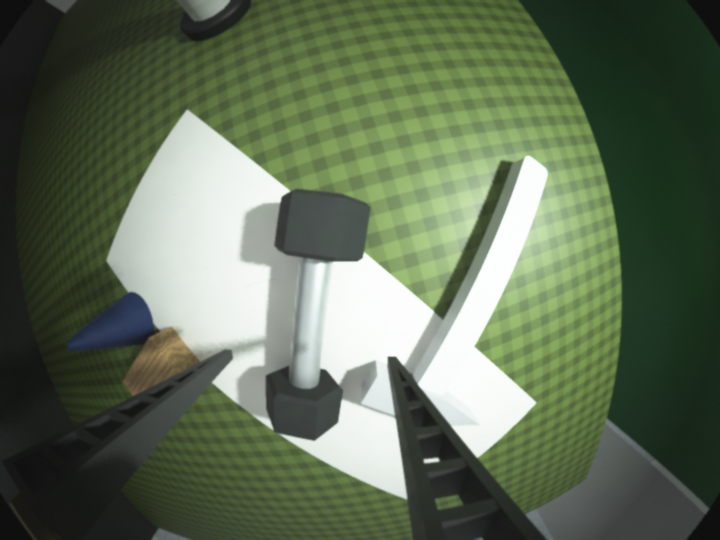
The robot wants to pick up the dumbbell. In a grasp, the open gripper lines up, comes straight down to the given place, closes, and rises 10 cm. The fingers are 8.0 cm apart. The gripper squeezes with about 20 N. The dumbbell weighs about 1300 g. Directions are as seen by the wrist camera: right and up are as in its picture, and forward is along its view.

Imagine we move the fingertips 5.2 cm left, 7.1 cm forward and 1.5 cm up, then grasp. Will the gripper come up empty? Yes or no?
Yes

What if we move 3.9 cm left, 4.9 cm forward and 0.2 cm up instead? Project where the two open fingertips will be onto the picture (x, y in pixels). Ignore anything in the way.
[216, 327] and [320, 333]

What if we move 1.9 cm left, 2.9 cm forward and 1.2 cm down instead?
[228, 355] and [349, 362]

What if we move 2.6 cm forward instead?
[250, 342] and [382, 346]

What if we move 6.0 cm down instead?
[247, 445] and [383, 456]

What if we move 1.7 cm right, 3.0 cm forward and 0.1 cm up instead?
[278, 341] and [410, 342]

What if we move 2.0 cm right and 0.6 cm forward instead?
[271, 354] and [424, 355]

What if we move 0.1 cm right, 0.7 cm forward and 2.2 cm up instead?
[236, 312] and [387, 315]
